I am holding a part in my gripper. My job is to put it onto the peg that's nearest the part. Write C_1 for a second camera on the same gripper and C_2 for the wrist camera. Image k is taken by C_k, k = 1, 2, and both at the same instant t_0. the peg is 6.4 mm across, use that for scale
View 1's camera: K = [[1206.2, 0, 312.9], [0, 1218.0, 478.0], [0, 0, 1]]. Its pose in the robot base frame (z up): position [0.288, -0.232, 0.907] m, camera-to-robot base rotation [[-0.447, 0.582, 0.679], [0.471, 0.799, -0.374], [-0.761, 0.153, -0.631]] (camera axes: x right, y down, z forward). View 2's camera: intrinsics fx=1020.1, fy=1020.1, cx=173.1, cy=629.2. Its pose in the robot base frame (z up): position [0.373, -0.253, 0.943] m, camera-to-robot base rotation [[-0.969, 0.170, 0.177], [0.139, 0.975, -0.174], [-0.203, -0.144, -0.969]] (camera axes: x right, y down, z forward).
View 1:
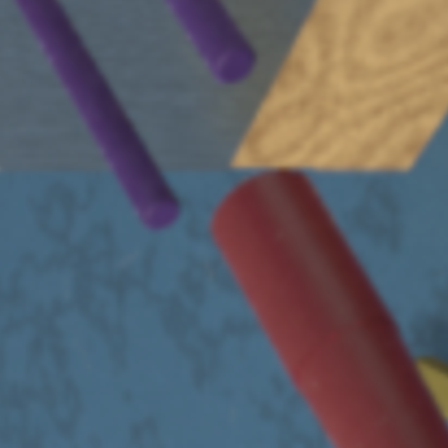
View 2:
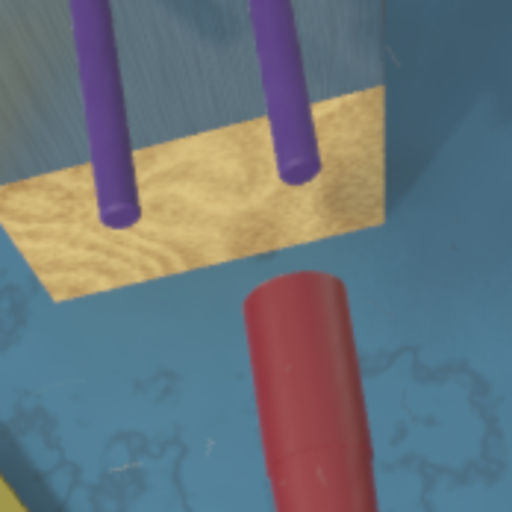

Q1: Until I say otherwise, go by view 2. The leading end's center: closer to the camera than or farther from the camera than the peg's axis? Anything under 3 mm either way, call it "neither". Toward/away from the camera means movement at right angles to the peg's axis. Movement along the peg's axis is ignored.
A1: Closer

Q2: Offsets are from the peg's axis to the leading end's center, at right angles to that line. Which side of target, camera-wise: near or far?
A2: Near.
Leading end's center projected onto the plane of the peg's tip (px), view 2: [269, 155]
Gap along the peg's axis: 22 mm
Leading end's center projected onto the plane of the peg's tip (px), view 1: [186, 89]
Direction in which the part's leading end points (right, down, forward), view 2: [-0.12, -0.97, 0.20]
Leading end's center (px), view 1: [261, 208]
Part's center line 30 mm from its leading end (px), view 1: [370, 397]
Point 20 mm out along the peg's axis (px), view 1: [307, 174]
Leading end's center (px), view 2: [293, 298]
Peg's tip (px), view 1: [237, 67]
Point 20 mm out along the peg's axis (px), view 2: [323, 301]
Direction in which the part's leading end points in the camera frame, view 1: [-0.44, -0.81, 0.39]
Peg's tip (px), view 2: [300, 174]
